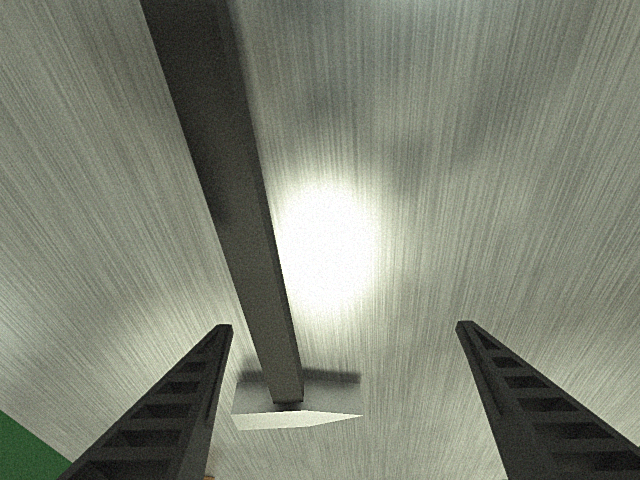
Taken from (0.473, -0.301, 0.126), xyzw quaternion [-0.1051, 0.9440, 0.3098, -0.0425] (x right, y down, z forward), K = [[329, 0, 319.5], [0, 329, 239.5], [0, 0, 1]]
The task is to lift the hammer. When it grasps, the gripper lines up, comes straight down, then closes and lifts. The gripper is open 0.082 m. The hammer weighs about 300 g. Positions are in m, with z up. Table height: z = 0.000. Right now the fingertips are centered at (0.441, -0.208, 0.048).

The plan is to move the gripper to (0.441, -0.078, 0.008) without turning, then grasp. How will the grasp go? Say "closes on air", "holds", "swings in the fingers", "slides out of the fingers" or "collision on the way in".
collision on the way in

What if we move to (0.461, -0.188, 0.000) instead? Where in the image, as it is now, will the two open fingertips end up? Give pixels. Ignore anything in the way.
(210, 272) and (370, 269)
